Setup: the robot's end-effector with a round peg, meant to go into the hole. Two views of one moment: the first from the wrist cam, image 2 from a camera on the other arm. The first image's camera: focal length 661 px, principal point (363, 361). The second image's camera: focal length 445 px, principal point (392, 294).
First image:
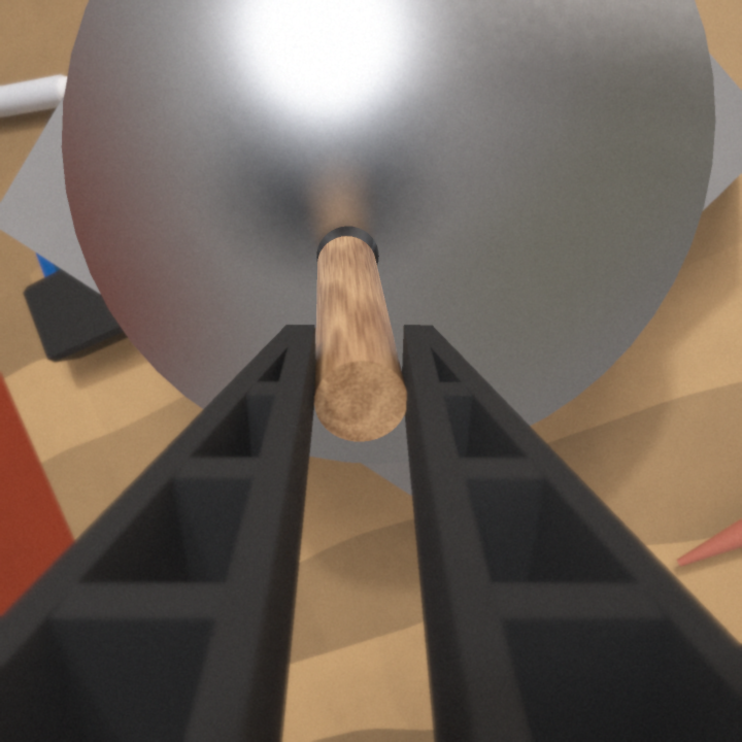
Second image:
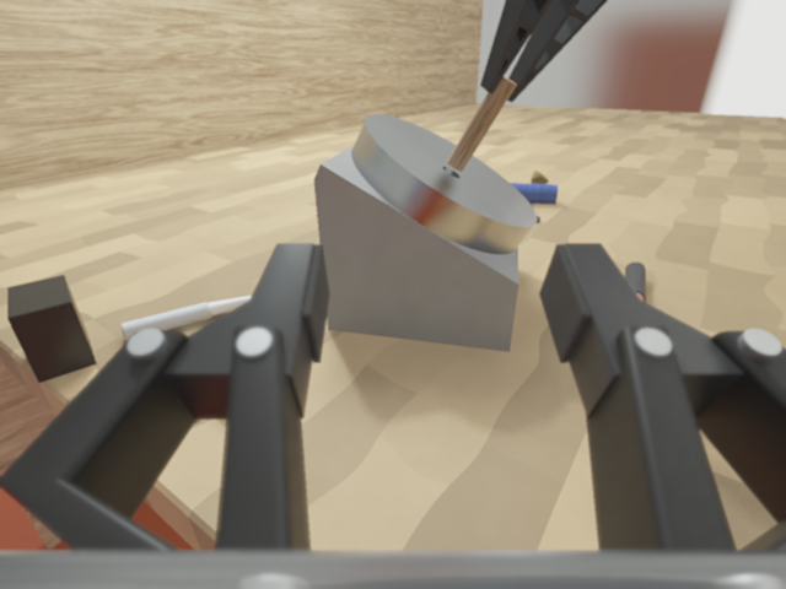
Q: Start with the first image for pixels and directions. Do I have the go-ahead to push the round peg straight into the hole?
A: Yes. It's lined up and straight, so slide it straight in.
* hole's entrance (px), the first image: (347, 256)
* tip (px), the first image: (346, 264)
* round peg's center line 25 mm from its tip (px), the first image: (351, 312)
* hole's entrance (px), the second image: (451, 172)
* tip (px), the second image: (454, 166)
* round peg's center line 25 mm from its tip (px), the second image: (477, 128)
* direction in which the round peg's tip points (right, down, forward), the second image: [-0.46, 0.73, 0.51]
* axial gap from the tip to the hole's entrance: 4.3 mm
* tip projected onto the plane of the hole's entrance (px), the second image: (451, 172)
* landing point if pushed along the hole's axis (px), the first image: (346, 258)
